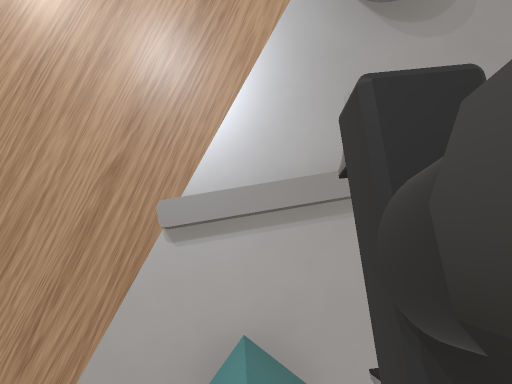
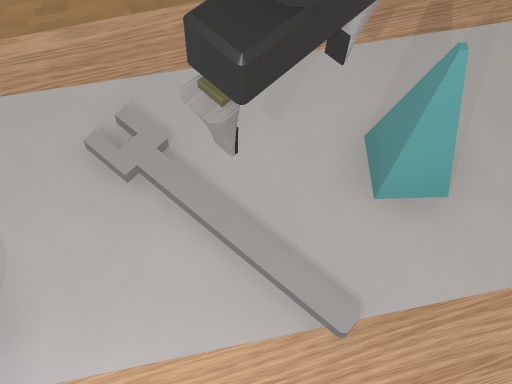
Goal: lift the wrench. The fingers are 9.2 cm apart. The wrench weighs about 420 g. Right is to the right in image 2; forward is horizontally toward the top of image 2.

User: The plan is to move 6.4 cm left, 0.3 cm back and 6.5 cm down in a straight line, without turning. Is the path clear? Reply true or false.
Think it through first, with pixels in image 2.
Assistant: Path of the gripper's tip: [283, 100] to [184, 159]
Height above the table: 8.3 cm to 1.8 cm
Nothing is in the way.
Answer: true
